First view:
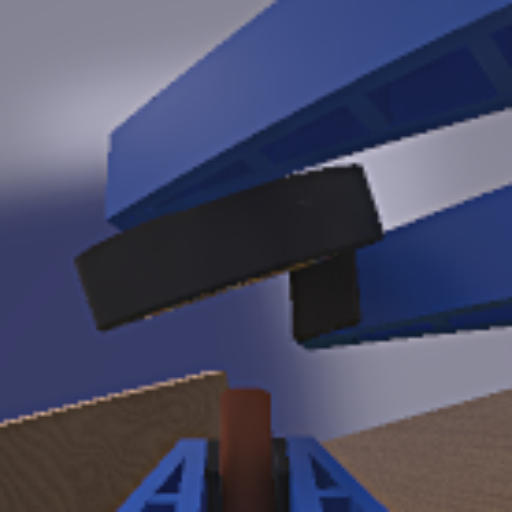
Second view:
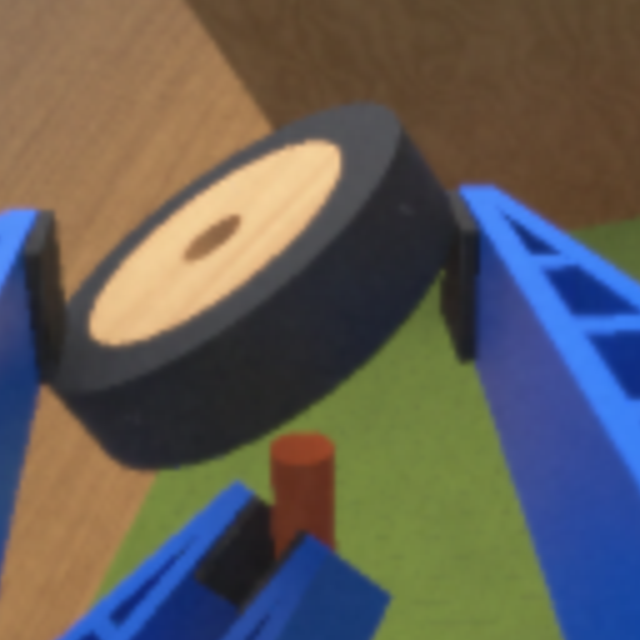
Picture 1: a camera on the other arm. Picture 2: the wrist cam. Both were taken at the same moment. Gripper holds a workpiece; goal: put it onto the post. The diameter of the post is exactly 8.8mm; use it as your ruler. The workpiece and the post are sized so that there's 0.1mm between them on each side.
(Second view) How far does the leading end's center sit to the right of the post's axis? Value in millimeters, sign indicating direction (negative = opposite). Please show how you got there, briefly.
Leading end at (274, 320), post at (301, 447)
Gap along the axis ≈ 20.2 mm
Pushed straight on, it lands at (280, 456)
Its miss has a component of 21.5 px to the left
Scale that way ≈ 7.47 px/mm
Offset = 21.5 / 7.47 = 2.9 mm
=> -2.9
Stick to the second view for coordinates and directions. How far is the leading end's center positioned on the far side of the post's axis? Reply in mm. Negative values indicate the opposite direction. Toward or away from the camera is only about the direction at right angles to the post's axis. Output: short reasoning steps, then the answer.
The second view: leading end at (274, 320), post at (301, 447)
The first view: leading end at (242, 285), post at (245, 396)
Let g be the gap along the axis, d the offset away from the second view's camera, and s the offset to the right in the second view
s ≈ -2.9 mm
In the second view it looks 16.2 mm out along the axis: 0.86 g + 0.52 d = 16.2
In the first view it looks 0.0 mm across the axis (right is positive): -0.82 d + 0.57 s = 0.0
Solving: g = 20.1 mm, d = -2.0 mm
=> -2.0
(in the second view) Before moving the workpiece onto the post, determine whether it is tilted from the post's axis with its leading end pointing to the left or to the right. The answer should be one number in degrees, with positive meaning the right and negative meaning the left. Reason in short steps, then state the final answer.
Leading end at (274, 320)
10 mm back along its center line: (228, 260)
If it were straight, that would be at (271, 246)
The difference has a component of 42.9 px to the left
At about 8.11 px/mm, that's 42.9 / 8.11 = 5.3 mm
Its tail end leans asin(5.3 / 10) = 32° that way, so its leading end points to the right
=> 32
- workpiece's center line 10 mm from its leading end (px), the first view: (224, 232)
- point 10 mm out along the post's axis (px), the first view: (243, 344)
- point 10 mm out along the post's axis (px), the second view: (299, 382)
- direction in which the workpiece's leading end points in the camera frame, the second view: [0.56, 0.74, 0.37]
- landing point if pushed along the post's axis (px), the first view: (245, 388)
